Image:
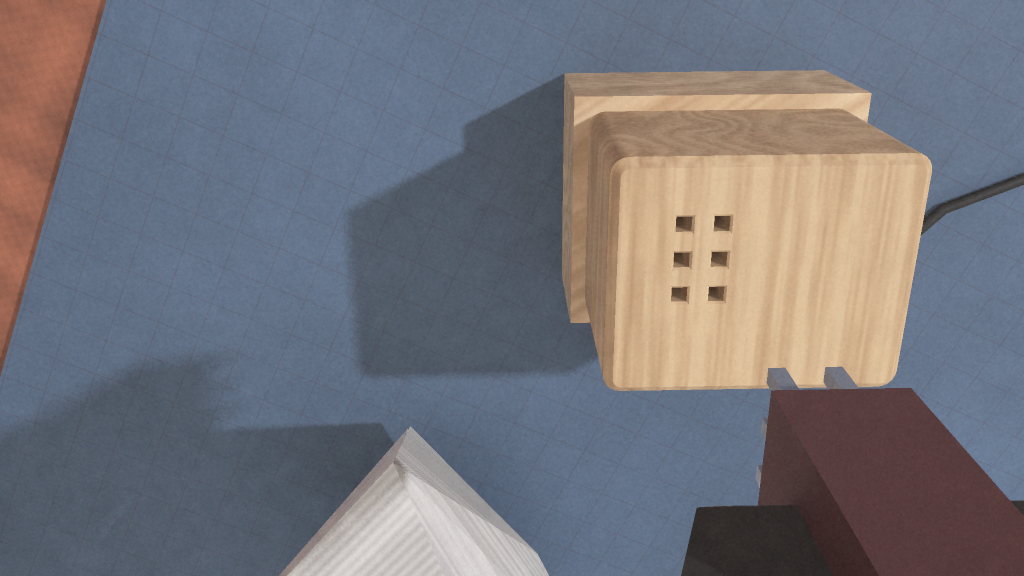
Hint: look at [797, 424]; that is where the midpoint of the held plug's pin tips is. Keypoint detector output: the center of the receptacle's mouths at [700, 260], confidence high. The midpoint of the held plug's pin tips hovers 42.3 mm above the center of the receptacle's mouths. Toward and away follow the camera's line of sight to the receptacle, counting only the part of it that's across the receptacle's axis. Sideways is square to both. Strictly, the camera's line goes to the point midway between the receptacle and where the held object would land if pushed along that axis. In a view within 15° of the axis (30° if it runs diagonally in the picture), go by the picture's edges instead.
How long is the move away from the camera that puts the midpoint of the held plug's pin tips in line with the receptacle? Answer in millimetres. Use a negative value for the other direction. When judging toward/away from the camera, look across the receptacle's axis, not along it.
+0.3

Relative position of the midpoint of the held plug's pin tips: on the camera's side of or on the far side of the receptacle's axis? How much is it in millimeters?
camera's side, 0.3 mm
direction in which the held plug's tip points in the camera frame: [-0.02, -0.39, 0.92]

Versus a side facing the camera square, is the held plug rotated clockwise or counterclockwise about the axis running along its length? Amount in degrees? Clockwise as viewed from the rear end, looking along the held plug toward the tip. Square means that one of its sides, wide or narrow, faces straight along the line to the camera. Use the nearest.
clockwise, 32.0 degrees
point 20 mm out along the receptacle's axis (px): [737, 323]
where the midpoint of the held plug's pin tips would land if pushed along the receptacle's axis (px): [700, 258]
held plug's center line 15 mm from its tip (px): [860, 528]
